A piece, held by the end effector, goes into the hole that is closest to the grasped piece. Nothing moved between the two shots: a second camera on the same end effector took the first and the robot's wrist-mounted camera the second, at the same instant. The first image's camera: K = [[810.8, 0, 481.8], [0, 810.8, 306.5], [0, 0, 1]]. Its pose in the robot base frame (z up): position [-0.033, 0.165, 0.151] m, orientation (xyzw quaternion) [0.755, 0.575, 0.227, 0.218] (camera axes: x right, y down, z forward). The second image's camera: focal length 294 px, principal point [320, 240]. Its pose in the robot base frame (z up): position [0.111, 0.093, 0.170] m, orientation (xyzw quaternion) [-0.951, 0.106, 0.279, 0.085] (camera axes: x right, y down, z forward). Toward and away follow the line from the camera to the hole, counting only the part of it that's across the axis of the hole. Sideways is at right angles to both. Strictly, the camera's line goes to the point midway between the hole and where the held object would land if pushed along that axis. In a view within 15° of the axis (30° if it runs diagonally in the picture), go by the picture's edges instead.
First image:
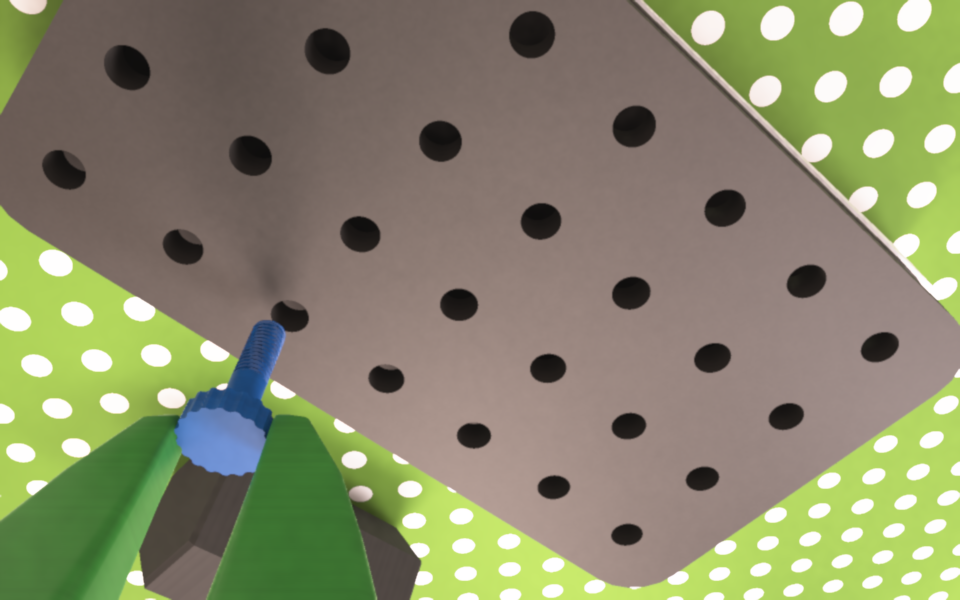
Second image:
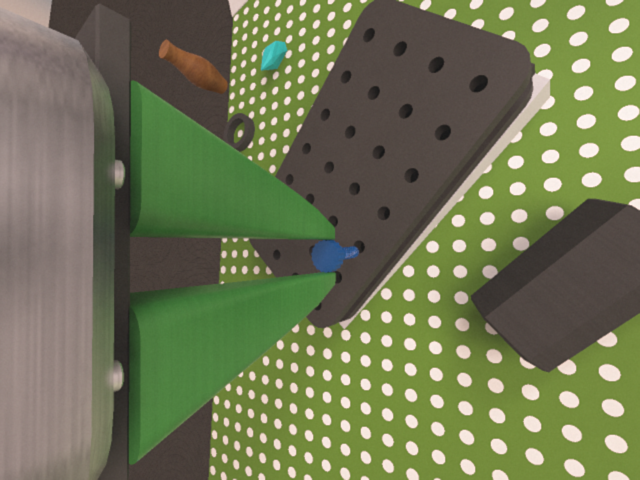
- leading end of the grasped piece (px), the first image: [269, 332]
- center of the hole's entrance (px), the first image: [289, 316]
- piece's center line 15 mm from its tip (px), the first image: [245, 388]
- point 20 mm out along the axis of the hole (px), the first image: [265, 383]
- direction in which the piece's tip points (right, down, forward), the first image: [0.05, -0.59, 0.81]
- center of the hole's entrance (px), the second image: [358, 247]
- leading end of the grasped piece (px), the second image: [353, 252]
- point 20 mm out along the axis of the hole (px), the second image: [337, 247]
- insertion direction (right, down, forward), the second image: [0.61, 0.01, 0.79]
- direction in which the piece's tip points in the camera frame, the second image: [0.56, -0.04, 0.83]
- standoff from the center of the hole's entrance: 5 mm
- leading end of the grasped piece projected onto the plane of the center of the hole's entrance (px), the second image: [358, 251]
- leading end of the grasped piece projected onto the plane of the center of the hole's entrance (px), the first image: [276, 316]
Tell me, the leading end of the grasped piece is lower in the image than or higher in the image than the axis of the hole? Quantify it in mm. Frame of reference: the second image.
3 mm lower
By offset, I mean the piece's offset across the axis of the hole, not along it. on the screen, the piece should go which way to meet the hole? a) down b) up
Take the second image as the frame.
b
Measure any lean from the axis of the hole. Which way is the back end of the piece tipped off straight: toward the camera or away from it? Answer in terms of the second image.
The back end is tipped toward the camera.
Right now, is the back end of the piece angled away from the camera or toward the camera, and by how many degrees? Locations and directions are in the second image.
Toward the camera, 4 degrees
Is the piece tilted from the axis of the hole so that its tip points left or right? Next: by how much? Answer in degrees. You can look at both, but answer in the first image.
1 deg right
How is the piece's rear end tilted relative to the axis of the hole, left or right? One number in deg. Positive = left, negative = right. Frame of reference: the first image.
1
